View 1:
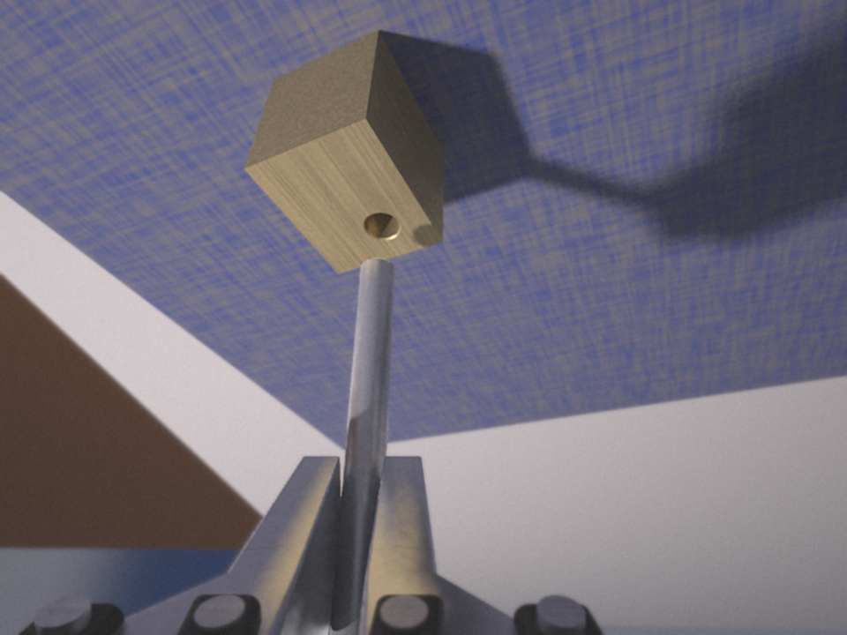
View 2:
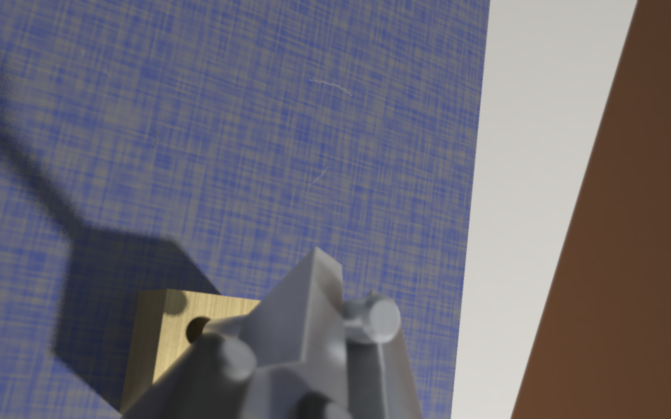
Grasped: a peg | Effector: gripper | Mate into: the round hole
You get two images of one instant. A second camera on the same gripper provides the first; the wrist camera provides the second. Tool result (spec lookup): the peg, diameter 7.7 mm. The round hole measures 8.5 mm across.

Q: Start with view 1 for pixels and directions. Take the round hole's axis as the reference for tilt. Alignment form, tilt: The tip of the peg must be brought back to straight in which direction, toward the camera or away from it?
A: The tip must be brought back 4° away from the camera.

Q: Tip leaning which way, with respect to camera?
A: Toward the camera.

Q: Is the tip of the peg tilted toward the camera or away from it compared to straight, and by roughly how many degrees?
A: Toward the camera, 4°
